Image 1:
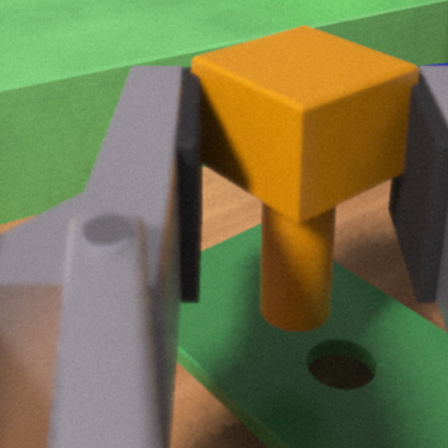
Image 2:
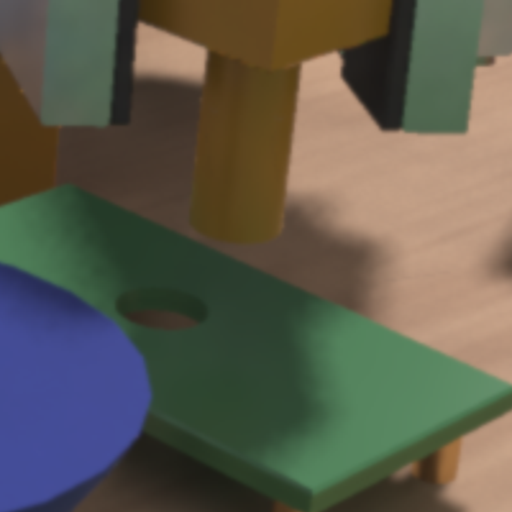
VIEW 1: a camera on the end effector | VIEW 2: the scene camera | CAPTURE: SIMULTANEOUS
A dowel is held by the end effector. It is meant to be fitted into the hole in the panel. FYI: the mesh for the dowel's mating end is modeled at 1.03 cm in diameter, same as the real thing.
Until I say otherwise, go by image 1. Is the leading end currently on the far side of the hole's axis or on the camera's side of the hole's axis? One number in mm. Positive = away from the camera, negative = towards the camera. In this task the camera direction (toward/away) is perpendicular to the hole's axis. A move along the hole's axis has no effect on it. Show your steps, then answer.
Image 1: leading end at (294, 307), hole at (341, 363)
Image 2: leading end at (235, 224), hole at (161, 308)
Let g be the gap along the axis, d the offset away from image 1's camera, and s the offset to the right in image 1
s ≈ -7.2 mm
In image 1 it looks 6.7 mm out along the axis: 0.75 g + 0.66 d + 0.02 s = 6.7
In image 2 it looks 10.0 mm out along the axis: 0.9 g - 0.44 d - 0.02 s = 10.0
Solving: g = 10.3 mm, d = -1.3 mm
So: -1.3
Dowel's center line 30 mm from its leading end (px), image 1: (301, 121)
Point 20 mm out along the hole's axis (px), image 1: (348, 250)
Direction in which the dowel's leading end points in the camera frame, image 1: [0.00, 0.94, 0.33]
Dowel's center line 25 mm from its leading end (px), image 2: (259, 9)
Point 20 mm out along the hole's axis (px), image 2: (178, 141)
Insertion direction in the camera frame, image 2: [-0.09, 0.90, 0.42]
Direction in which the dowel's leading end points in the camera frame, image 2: [-0.09, 0.90, 0.42]
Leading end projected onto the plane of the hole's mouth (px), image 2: (225, 308)
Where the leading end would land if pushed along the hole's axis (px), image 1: (292, 364)
